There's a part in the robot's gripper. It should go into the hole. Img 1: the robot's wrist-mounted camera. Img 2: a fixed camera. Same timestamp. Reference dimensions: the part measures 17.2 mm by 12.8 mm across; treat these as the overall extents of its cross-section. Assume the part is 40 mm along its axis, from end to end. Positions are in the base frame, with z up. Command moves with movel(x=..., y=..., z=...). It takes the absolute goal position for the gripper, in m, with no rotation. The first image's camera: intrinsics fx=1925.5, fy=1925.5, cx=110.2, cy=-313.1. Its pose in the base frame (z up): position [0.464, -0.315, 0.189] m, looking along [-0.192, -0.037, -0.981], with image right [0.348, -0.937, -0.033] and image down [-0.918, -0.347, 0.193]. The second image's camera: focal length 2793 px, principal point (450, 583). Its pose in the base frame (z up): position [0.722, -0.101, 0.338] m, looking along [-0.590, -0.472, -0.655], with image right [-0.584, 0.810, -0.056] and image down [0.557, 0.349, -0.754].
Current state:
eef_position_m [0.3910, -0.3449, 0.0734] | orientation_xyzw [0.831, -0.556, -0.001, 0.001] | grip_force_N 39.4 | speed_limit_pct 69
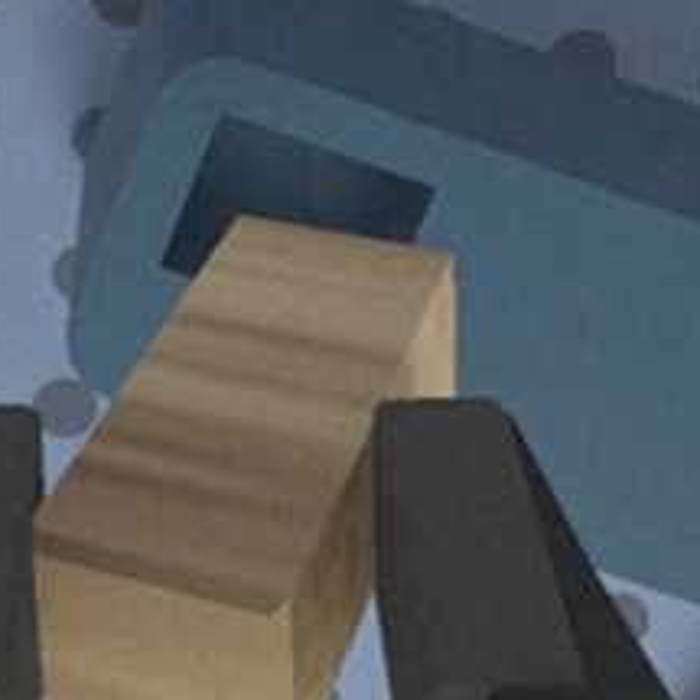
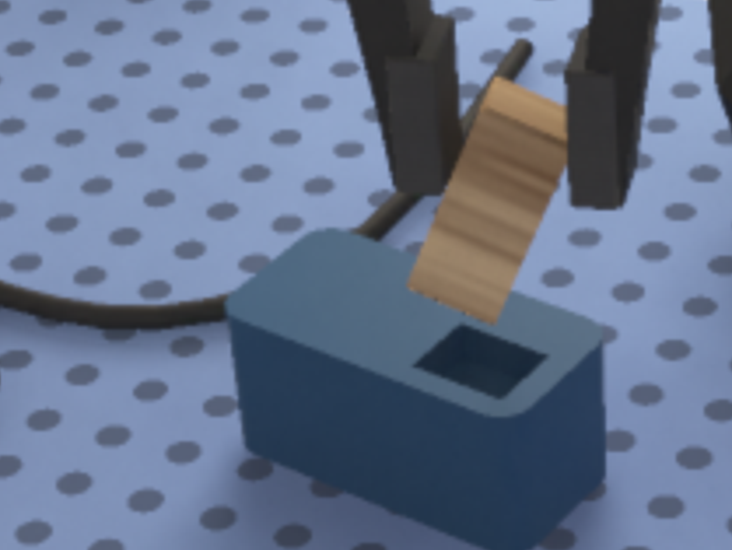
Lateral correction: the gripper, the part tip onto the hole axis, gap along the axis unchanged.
movel(x=0.3878, y=-0.3429, z=0.0734)

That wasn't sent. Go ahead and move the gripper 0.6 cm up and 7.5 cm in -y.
movel(x=0.3910, y=-0.4199, z=0.0794)

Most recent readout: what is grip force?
39.4 N
